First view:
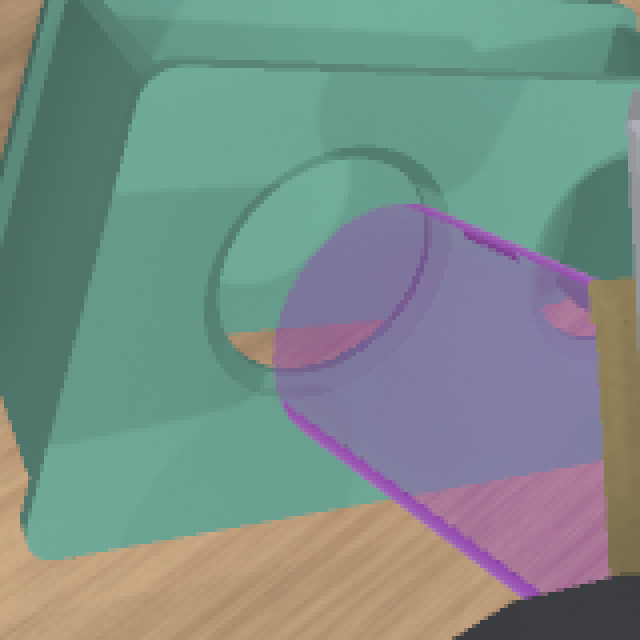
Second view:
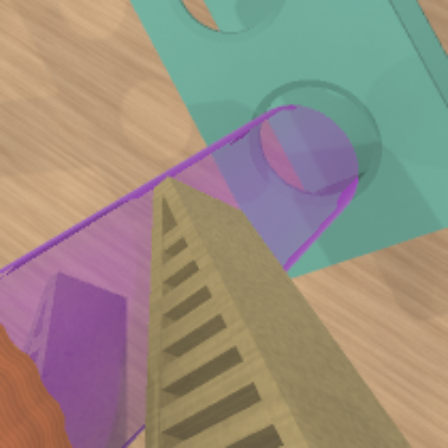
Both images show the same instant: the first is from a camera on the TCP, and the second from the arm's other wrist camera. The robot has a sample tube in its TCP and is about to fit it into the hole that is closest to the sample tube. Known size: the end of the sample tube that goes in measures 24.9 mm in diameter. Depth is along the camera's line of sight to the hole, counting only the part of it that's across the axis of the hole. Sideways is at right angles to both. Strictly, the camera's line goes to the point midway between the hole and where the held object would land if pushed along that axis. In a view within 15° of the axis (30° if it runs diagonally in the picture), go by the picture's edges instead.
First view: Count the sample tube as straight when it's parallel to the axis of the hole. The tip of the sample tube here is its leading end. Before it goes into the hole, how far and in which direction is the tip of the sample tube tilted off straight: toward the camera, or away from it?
3° away from the camera
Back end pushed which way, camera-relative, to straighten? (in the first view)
Away from the camera.
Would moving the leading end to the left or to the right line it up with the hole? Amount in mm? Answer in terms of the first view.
Left, 0.1 mm
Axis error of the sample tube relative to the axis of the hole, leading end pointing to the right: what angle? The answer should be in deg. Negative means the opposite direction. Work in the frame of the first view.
-10
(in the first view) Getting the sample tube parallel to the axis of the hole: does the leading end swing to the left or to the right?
Right
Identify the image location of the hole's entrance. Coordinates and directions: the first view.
(334, 270)
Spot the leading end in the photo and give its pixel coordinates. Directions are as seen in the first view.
(377, 319)
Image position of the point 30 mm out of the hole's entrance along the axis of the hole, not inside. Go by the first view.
(445, 400)
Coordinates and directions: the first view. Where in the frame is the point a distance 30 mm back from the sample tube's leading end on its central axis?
(537, 411)
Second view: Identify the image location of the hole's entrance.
(312, 144)
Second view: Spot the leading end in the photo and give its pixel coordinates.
(300, 162)
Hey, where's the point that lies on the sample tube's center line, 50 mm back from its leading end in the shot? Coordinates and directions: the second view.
(172, 265)
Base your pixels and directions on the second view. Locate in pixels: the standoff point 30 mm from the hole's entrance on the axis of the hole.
(281, 193)
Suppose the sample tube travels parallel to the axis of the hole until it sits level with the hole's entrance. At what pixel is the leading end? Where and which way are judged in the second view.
(312, 143)
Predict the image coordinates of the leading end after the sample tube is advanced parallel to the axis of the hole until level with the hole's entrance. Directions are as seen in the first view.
(335, 270)
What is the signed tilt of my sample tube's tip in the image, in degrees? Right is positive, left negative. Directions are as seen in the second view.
10°
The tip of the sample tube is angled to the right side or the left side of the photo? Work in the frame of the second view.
It is angled to the right side.
